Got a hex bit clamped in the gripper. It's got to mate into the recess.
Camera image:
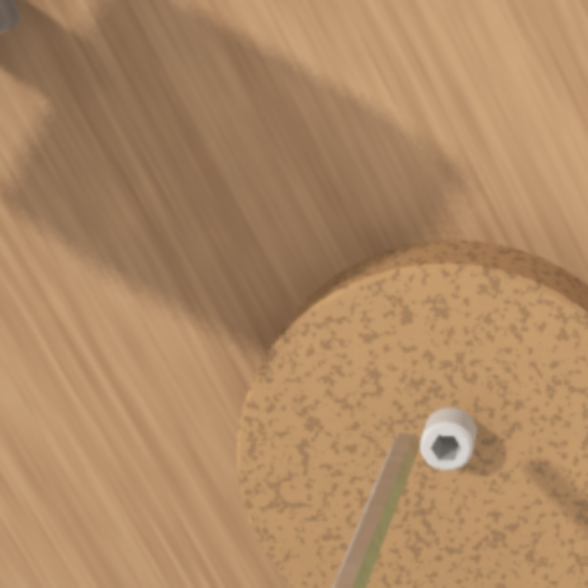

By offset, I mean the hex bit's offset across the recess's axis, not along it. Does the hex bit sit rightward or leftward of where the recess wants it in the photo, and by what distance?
Leftward, 4.3 mm

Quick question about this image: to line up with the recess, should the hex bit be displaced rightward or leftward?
It should be displaced rightward.

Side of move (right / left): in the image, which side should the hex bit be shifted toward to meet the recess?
Right

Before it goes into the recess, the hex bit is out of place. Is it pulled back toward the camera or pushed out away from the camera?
Pulled back

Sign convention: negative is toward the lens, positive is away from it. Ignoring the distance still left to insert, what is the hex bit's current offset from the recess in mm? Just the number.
-4.4

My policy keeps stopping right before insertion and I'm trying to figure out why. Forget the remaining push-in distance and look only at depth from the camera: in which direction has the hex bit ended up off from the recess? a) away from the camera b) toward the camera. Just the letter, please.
b

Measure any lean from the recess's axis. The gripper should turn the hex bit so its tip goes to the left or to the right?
So the tip goes to the left.

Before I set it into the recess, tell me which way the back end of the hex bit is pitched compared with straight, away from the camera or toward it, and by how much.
Away from the camera by 14°

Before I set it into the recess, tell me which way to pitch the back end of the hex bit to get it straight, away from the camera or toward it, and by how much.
Toward the camera by 14°
